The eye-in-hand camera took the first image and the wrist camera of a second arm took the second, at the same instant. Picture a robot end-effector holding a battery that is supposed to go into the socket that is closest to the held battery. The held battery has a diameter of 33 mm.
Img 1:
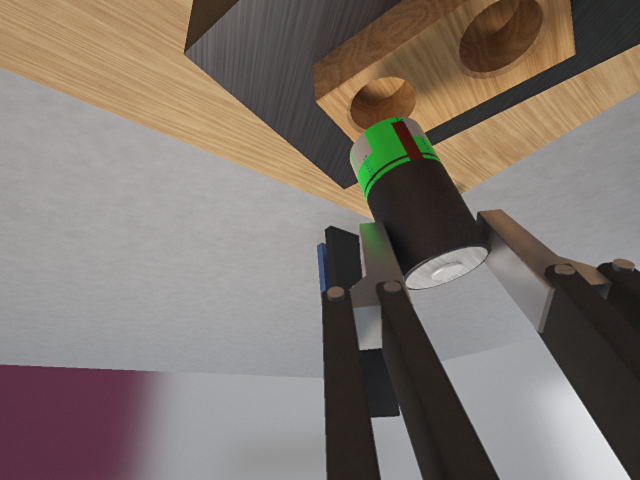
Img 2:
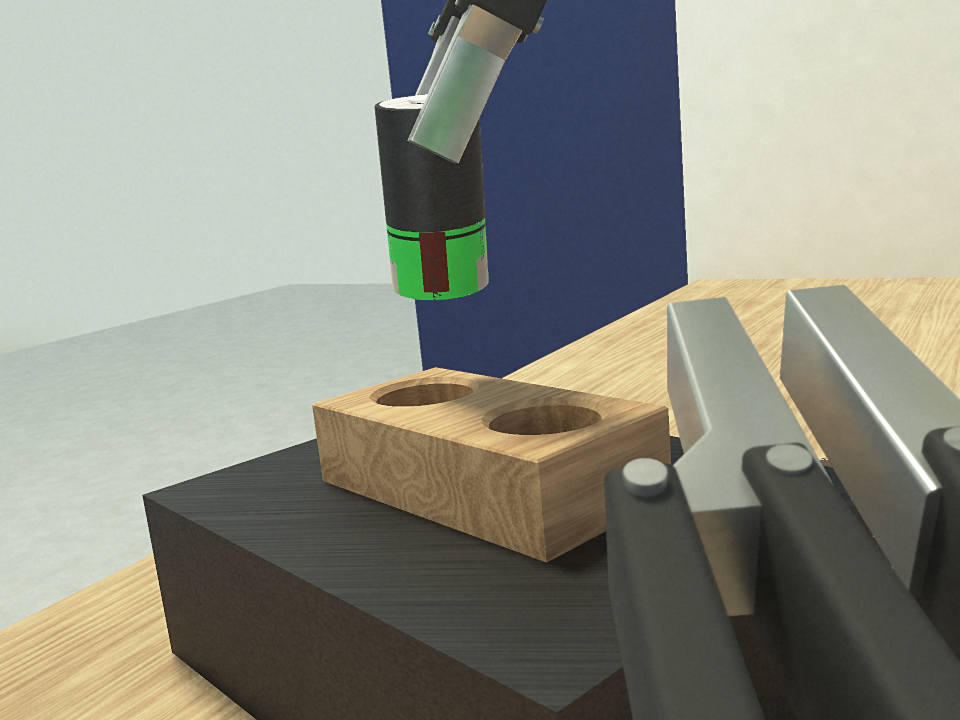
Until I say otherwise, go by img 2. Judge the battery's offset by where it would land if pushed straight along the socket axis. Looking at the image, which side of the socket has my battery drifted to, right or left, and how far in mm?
Right, 9.5 mm
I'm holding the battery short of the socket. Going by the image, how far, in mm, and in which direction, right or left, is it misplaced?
9.5 mm, right
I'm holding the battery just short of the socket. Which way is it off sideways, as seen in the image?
Right.
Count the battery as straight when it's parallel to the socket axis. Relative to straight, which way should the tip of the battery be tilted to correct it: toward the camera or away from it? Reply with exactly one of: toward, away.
toward
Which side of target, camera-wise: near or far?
Far.
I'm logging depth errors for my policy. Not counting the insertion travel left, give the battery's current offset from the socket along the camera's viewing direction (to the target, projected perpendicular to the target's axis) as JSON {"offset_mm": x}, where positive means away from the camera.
{"offset_mm": 6.6}
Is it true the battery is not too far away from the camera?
No
